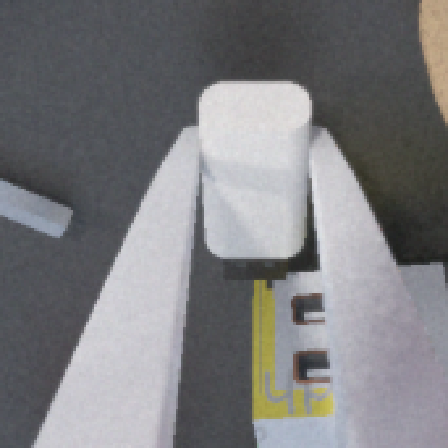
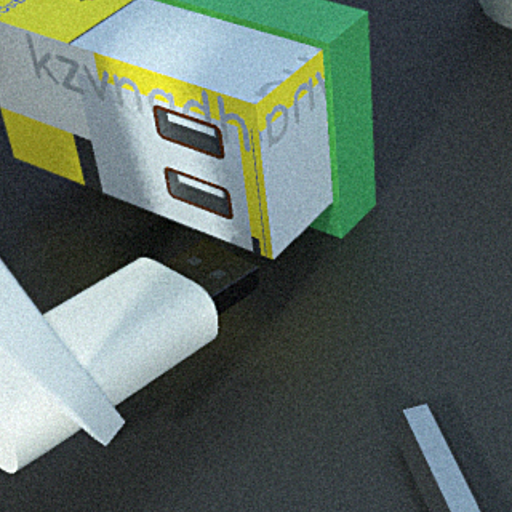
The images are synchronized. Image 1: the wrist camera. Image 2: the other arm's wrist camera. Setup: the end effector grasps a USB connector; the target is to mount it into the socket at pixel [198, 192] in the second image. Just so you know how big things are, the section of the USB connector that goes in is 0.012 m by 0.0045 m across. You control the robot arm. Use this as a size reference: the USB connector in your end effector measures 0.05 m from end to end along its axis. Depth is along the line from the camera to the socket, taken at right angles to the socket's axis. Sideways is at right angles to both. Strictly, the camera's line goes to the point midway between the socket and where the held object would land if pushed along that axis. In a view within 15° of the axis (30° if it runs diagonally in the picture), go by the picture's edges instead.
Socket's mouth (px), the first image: (327, 307)
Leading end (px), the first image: (255, 269)
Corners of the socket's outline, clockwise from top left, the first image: (295, 298), (359, 294), (361, 317), (296, 321)
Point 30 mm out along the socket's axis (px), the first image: (315, 205)
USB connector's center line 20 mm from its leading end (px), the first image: (255, 210)
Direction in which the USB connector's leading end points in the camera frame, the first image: [0.00, 0.74, 0.67]
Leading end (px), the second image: (232, 263)
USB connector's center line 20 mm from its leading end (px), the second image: (139, 321)
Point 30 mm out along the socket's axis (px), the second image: (76, 297)
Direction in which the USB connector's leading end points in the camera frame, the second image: [0.65, -0.43, 0.63]
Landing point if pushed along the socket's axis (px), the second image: (264, 232)
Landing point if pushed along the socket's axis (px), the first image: (260, 297)
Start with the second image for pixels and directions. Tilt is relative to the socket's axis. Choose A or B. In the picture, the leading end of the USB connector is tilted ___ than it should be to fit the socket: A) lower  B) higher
A
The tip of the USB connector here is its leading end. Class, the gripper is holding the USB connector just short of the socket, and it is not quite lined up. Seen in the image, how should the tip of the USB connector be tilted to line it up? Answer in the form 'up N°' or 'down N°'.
up 9°
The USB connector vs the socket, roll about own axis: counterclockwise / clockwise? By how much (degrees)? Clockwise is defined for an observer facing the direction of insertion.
0°
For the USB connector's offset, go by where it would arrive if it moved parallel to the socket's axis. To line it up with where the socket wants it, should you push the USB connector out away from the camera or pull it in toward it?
Push out
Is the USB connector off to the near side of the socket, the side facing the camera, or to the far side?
near
